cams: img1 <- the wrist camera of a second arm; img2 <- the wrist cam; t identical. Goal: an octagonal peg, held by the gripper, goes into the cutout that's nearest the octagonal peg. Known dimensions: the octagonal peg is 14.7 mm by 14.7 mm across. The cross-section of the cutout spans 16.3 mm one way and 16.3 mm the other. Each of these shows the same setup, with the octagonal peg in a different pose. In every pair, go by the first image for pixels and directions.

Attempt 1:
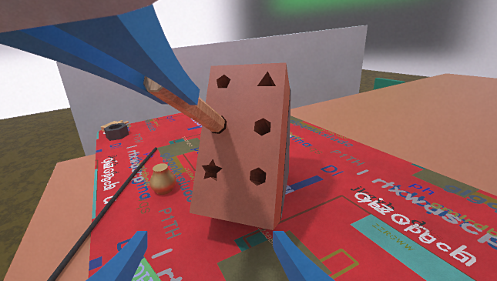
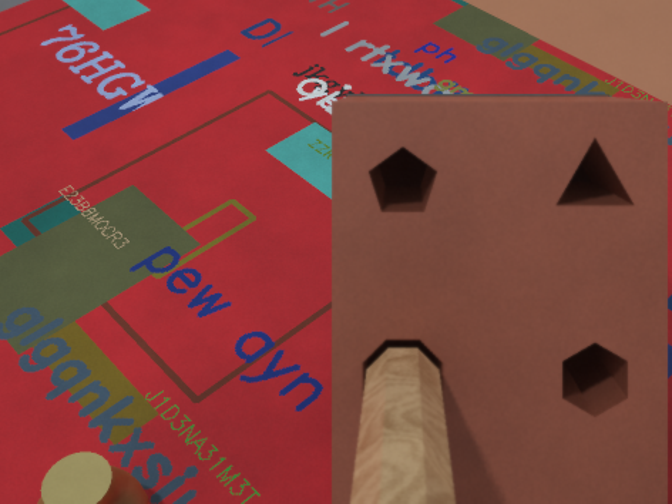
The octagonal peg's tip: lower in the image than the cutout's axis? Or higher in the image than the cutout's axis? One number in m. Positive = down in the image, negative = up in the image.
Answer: 0.0000

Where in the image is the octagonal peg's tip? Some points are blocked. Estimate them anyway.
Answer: (216, 123)

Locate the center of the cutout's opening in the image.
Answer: (217, 124)

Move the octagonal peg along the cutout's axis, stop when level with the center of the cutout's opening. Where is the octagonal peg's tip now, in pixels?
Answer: (217, 124)

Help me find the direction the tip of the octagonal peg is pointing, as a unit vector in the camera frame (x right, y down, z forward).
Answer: [0.35, 0.24, 0.91]

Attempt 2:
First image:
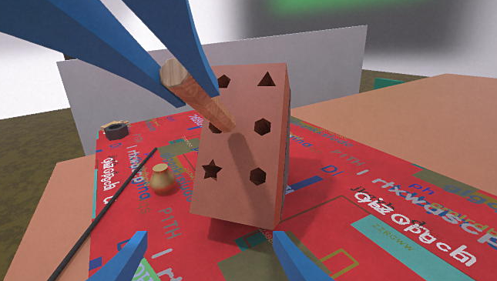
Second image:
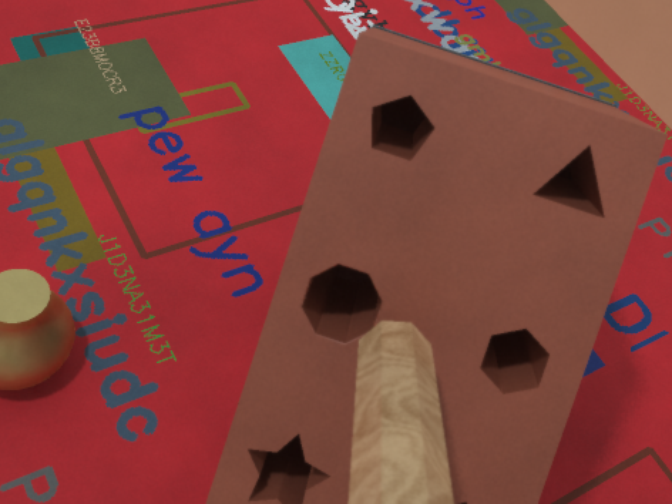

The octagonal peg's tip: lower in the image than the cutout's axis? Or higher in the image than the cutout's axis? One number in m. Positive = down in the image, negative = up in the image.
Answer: +0.0042

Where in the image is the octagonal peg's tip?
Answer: (226, 124)

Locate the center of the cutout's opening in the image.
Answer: (217, 124)

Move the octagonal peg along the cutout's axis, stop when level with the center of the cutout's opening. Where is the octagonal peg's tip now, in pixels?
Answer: (231, 127)

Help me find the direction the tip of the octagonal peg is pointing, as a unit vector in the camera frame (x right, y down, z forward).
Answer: [0.31, 0.24, 0.92]

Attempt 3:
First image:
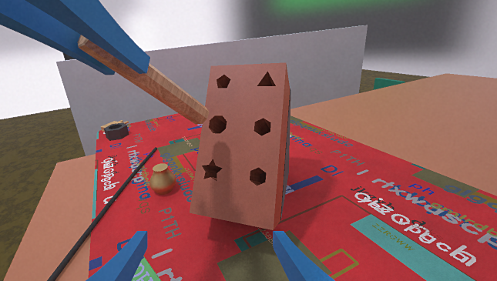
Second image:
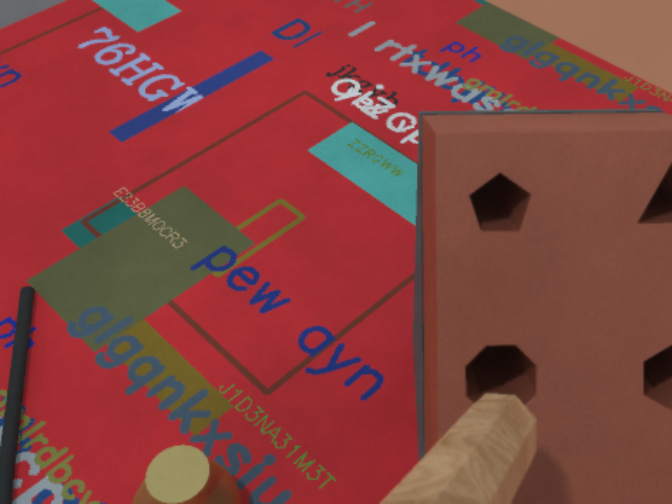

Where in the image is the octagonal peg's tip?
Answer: (201, 116)

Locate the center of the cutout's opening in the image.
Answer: (217, 124)

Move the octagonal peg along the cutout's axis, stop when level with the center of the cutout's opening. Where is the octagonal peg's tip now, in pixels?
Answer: (213, 124)

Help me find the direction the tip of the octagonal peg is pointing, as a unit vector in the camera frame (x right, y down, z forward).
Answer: [0.56, 0.40, 0.72]

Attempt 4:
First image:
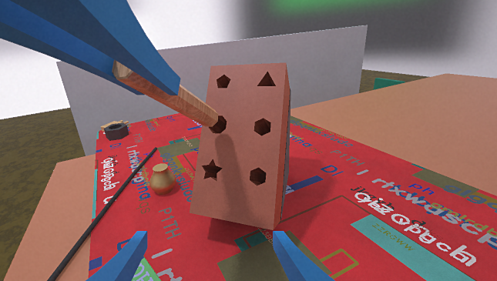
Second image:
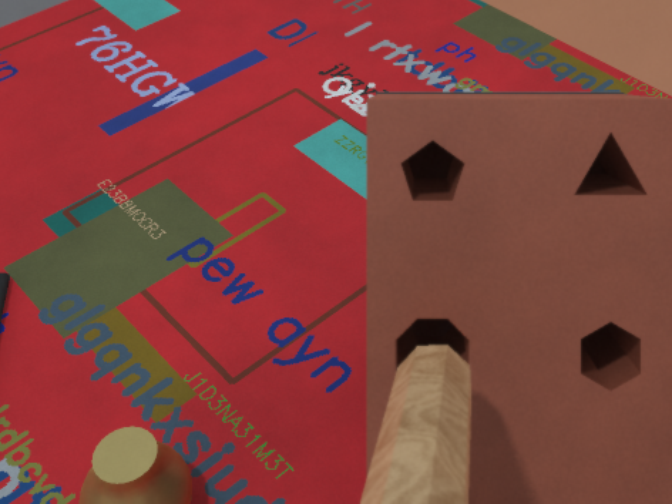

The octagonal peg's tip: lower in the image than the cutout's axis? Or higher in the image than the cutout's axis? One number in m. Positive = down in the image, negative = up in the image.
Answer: -0.0004

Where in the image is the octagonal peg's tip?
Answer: (210, 118)

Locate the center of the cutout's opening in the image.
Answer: (217, 124)

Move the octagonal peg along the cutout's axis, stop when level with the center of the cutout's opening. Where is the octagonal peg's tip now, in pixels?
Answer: (217, 124)

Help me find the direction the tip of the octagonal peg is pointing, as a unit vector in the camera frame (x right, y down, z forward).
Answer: [0.41, 0.23, 0.88]

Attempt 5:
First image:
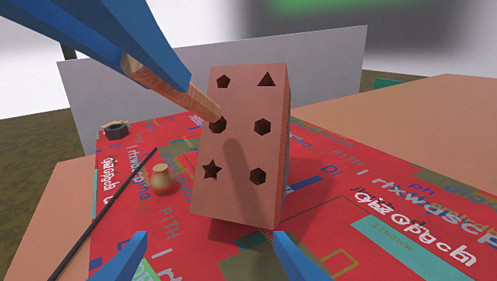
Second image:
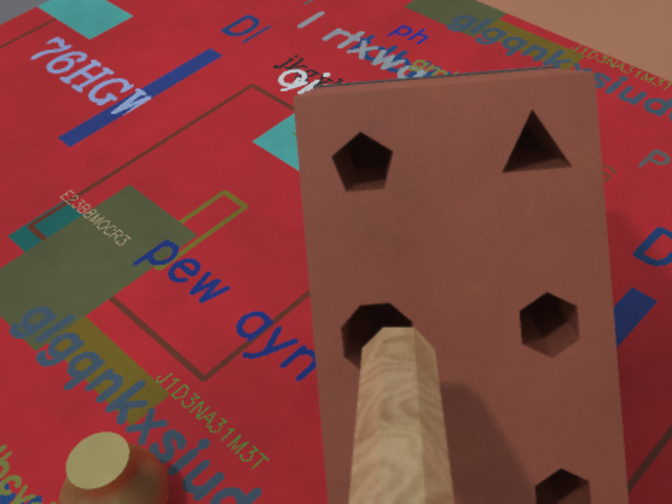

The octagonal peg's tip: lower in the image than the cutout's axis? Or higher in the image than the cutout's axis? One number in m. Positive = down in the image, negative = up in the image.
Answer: -0.0019

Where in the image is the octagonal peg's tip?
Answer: (213, 113)

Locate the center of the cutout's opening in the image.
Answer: (217, 124)

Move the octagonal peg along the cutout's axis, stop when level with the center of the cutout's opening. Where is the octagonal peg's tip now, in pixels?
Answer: (223, 121)

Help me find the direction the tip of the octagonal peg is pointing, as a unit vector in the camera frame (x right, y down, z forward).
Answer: [0.35, 0.20, 0.91]
